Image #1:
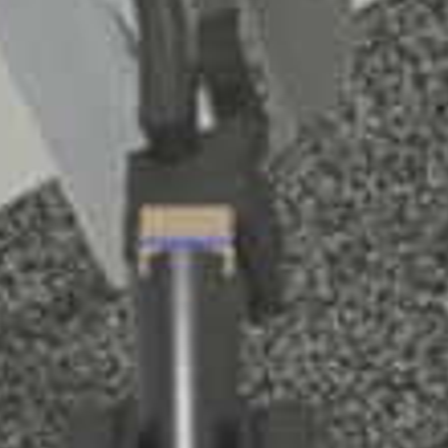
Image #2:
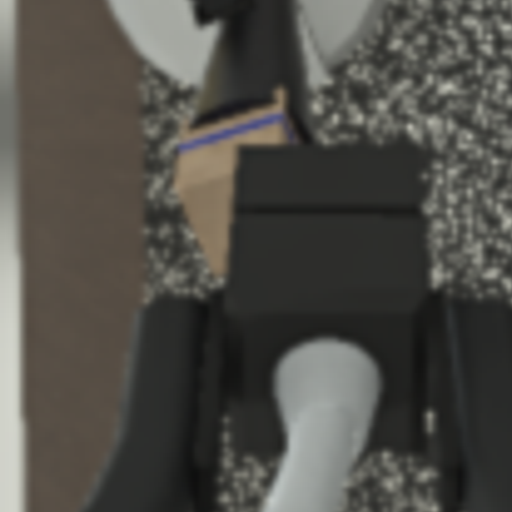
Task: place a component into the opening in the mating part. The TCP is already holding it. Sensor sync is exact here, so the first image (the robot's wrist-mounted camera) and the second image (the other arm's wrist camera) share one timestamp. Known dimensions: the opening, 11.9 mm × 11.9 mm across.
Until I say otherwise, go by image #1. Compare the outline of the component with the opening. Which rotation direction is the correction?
Counterclockwise
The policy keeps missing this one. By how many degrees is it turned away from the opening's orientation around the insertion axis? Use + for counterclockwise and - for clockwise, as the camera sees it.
-20°
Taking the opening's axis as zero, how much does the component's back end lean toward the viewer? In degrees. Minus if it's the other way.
0
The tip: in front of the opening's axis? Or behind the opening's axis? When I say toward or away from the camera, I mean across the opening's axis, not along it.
In front
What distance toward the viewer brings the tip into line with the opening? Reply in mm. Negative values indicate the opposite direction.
-7.0
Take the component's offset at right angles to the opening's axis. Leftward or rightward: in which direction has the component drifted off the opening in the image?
Leftward
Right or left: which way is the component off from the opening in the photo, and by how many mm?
Left, 2.3 mm
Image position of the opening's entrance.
(206, 285)
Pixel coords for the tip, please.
(186, 241)
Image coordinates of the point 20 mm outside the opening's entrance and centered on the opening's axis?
(208, 399)
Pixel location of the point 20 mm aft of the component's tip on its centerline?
(186, 352)
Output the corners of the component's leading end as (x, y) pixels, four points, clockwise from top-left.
(144, 208), (227, 207), (226, 273), (146, 274)
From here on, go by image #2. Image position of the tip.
(246, 218)
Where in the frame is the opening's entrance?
(327, 218)
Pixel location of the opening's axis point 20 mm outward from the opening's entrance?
(327, 110)
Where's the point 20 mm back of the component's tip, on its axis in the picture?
(254, 110)
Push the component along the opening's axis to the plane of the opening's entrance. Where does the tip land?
(246, 218)
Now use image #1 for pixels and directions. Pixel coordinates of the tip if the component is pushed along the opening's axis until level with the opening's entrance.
(186, 240)
